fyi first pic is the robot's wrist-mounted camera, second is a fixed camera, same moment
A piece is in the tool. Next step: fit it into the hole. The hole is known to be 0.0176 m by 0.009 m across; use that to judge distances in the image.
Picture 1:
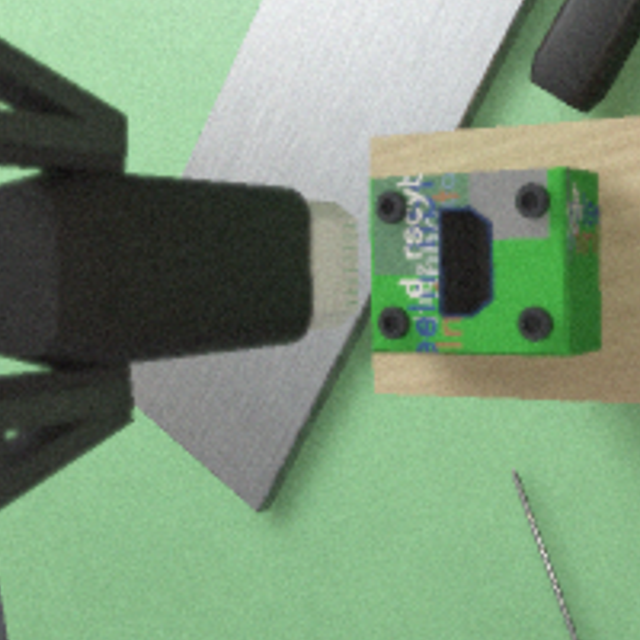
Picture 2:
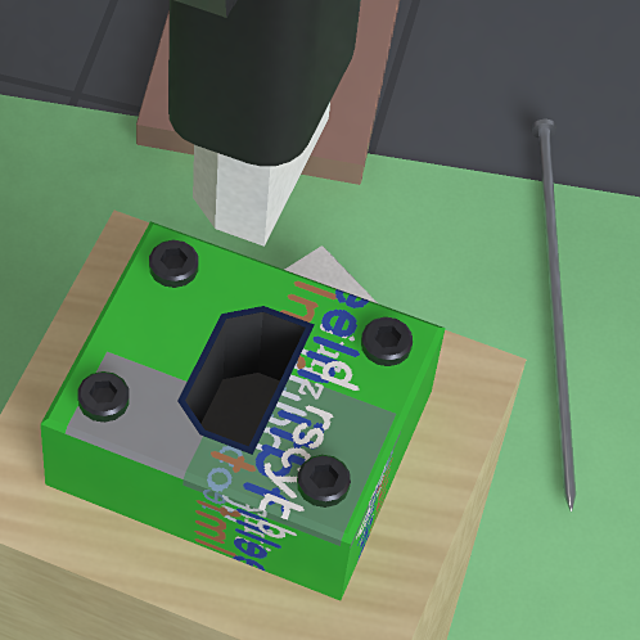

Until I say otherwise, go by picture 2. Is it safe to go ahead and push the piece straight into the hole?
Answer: Yes. It's lined up and straight, so push it straight in.
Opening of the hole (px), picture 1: (465, 262)
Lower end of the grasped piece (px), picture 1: (332, 264)
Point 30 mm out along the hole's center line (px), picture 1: (369, 263)
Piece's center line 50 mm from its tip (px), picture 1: (38, 269)
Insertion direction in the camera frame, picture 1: [0.42, -0.01, 0.91]
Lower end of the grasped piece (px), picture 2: (256, 168)
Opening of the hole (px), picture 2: (241, 372)
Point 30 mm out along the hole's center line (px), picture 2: (252, 222)
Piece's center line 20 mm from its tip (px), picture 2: (265, 39)
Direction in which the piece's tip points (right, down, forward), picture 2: [-0.01, 0.53, 0.85]
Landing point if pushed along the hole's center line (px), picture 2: (241, 372)
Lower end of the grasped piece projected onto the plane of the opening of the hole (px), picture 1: (465, 262)
